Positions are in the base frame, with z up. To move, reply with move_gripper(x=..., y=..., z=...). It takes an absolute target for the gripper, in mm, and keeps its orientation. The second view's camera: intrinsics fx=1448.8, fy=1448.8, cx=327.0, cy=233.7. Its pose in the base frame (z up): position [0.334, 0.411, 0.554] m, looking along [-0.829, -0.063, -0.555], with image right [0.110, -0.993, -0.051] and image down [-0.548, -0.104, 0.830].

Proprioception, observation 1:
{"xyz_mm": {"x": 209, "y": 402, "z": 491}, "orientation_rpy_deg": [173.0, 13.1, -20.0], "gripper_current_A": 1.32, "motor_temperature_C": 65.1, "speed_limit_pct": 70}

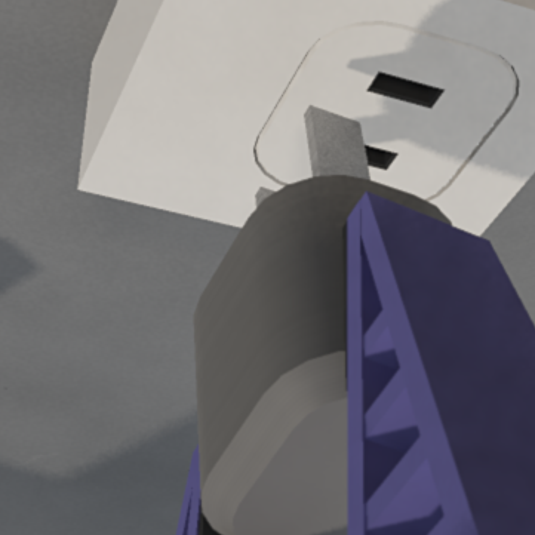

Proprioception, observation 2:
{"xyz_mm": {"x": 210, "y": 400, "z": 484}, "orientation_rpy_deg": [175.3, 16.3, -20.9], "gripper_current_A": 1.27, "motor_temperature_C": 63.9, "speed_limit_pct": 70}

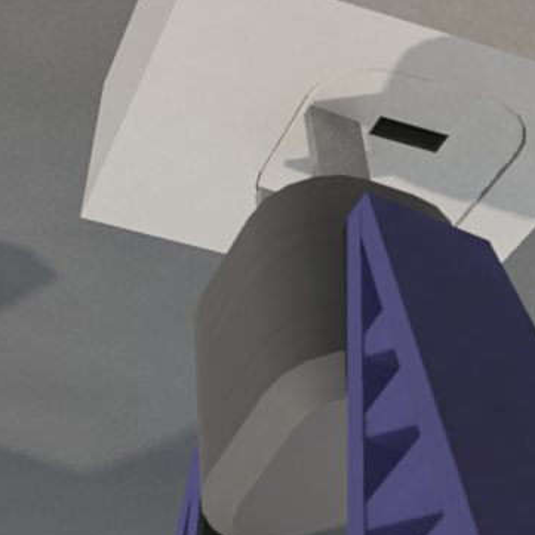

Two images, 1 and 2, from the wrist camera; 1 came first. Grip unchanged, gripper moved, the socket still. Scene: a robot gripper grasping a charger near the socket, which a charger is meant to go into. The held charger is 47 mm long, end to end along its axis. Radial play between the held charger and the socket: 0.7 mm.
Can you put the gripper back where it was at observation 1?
move_gripper(x=209, y=402, z=491)
